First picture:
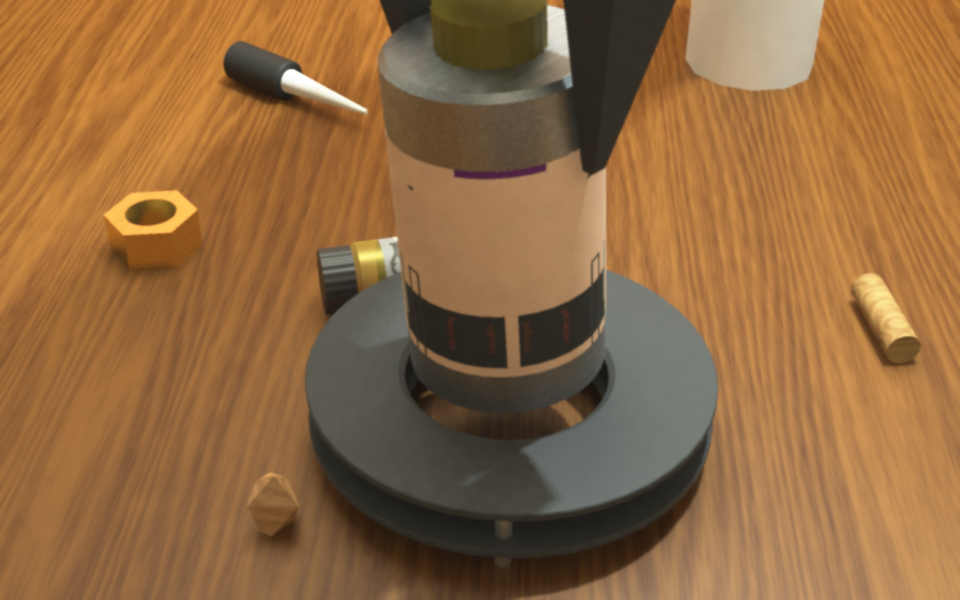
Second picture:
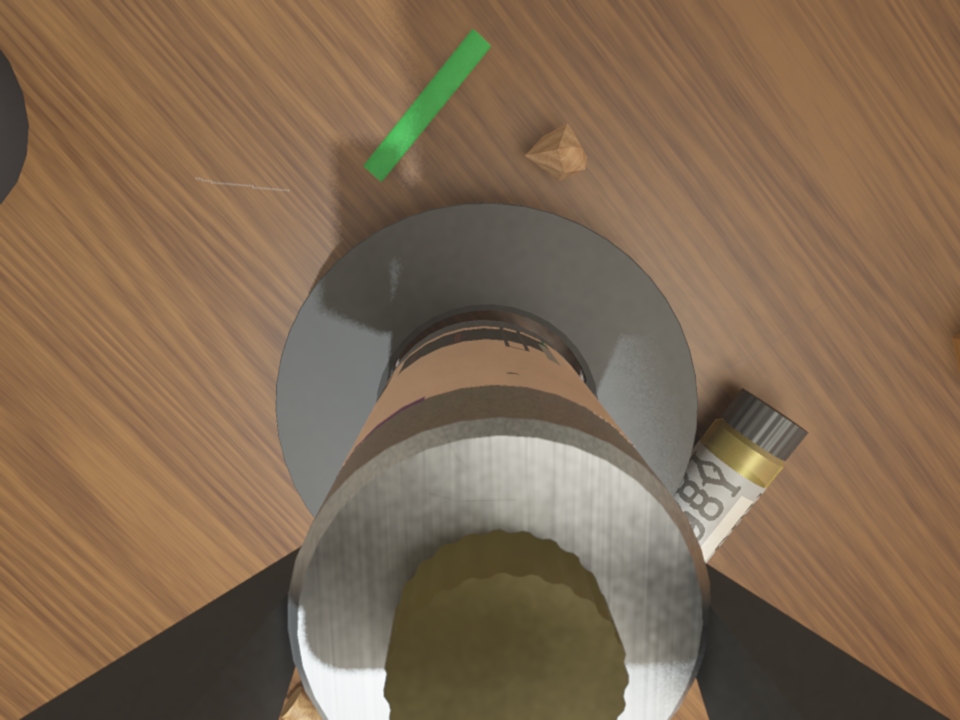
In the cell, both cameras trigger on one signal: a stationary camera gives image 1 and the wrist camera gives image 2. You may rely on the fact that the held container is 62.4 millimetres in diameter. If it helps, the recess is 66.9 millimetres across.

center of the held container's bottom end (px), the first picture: x=508, y=353
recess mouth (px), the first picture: x=506, y=368
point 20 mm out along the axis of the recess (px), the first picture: x=508, y=319
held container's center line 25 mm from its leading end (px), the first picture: x=504, y=290
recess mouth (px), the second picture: x=487, y=414
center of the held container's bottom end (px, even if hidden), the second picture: x=483, y=420
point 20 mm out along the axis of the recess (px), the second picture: x=486, y=437
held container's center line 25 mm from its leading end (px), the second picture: x=485, y=446
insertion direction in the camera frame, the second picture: [0.02, -0.24, 0.97]
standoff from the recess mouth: 7.1 mm
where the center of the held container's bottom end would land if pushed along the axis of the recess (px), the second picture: x=483, y=412
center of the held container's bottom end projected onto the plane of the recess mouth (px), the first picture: x=507, y=370

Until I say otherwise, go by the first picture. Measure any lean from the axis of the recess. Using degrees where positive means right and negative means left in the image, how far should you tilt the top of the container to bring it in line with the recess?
4°

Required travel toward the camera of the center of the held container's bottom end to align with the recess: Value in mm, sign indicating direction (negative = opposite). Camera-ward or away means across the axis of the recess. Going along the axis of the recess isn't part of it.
-1.2

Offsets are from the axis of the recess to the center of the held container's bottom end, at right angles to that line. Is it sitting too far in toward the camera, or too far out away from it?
Too far in toward the camera

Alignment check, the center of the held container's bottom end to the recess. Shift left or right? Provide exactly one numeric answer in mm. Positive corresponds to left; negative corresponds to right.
0.3
